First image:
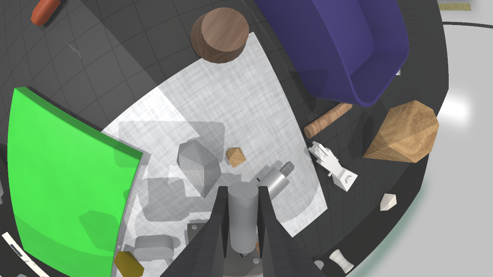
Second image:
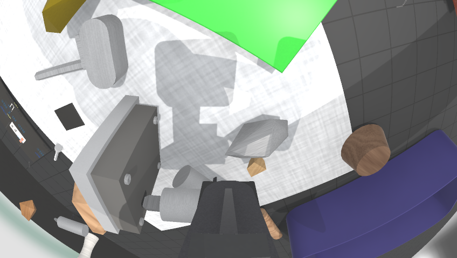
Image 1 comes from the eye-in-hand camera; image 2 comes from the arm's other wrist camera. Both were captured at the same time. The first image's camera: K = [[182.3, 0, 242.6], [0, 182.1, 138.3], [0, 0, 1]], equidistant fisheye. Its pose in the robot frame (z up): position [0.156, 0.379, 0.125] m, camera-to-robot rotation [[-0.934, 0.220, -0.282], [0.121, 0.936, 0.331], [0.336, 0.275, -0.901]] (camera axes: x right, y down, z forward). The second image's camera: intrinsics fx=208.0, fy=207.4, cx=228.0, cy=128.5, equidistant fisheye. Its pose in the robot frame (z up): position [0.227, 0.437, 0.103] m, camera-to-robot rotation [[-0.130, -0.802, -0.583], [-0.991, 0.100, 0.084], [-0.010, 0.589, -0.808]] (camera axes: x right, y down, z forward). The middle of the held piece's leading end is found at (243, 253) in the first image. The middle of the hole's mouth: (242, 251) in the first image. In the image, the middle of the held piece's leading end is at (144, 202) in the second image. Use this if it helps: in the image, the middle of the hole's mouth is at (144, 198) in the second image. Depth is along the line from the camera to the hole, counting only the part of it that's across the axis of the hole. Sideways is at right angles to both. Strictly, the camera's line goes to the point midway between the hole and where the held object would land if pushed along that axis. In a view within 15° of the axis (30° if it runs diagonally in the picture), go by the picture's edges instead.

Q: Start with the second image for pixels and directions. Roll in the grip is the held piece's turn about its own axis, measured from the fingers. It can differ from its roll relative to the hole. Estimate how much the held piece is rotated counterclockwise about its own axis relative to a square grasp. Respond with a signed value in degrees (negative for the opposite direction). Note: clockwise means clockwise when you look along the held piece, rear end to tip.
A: +27
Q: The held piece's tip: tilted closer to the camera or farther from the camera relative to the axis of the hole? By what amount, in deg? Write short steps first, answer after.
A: If it were straight, the held piece would be seen about 75° from end-on
It's seen about 67° from end-on
Its rear end leans 75 - 67 = 8° closer to the camera, so its tip points farther from the camera
Answer: Farther, 8°
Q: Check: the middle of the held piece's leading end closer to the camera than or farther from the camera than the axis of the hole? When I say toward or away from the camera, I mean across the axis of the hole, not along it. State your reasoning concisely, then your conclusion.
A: The second image: tip at (144, 202), hole at (144, 198)
The first image: tip at (243, 253), hole at (242, 251)
Let g be the gap along the axis, d the offset away from the second image's camera, and s the offset downward in the second image
s ≈ 2.0 mm
In the second image it looks 0.4 mm out along the axis: 0.96 g + 0.27 d = 0.4
In the first image it looks 0.8 mm across the axis (right is positive): 0.49 d + 0.87 s = 0.8
Solving: g = 1.0 mm, d = -1.9 mm
Answer: Closer
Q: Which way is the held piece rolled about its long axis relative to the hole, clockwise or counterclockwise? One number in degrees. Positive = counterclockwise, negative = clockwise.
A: +7
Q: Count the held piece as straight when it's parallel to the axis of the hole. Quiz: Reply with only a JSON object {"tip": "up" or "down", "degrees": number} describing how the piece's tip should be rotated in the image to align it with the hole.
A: {"tip": "up", "degrees": 5}
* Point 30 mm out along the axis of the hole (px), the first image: (249, 223)
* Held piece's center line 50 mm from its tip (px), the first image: (243, 200)
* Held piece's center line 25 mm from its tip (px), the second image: (188, 205)
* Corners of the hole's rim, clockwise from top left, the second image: (145, 189), (146, 194), (142, 207), (141, 203)
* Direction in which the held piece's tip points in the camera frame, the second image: [-1.00, 0.00, 0.00]
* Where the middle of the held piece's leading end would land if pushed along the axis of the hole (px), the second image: (142, 202)
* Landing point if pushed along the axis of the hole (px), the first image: (242, 254)
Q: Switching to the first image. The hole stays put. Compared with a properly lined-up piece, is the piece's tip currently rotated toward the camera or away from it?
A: The tip is rotated 4° away from the camera.
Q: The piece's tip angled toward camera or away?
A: away
